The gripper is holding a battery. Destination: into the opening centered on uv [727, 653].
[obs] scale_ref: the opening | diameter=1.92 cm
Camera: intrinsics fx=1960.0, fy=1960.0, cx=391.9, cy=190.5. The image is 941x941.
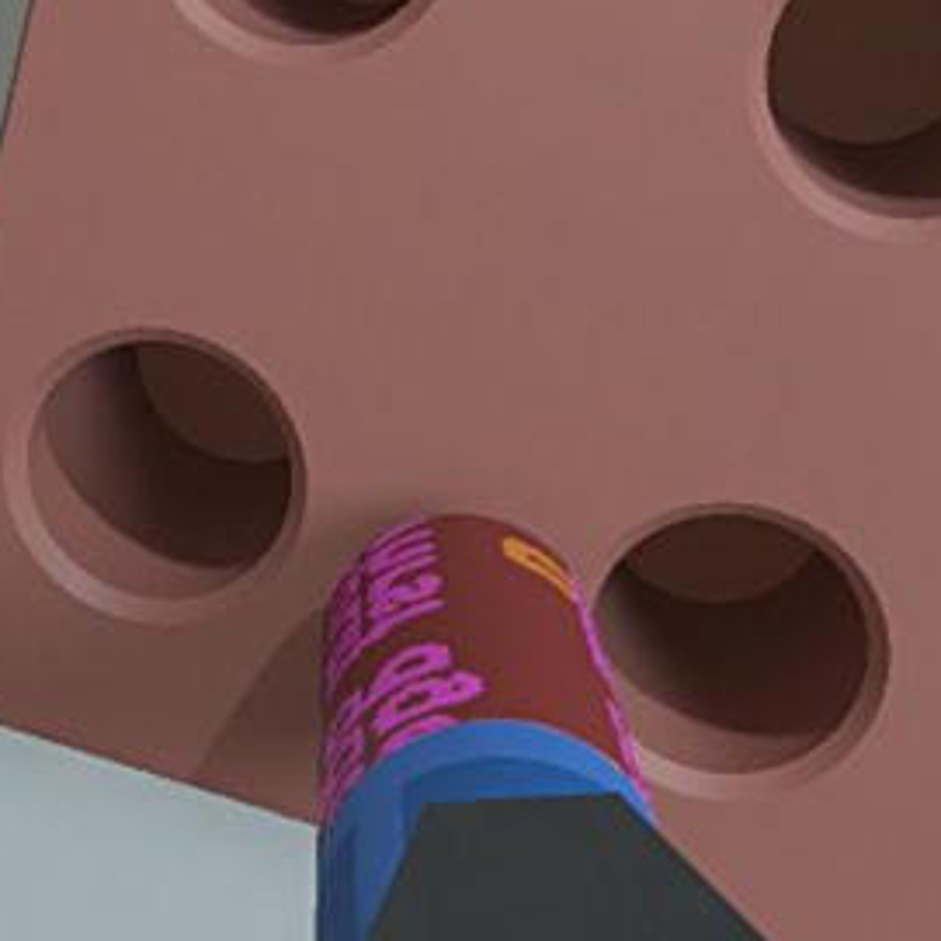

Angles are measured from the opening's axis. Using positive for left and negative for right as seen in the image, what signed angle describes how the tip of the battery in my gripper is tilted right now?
9°
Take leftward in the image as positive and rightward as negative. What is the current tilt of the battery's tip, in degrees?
9°
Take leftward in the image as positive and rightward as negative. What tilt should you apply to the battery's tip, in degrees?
-9°
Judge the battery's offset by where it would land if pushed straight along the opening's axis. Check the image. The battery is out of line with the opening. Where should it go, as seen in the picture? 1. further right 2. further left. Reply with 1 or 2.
1
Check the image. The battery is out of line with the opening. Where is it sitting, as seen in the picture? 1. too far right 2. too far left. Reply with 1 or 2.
2
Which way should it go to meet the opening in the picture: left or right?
Right
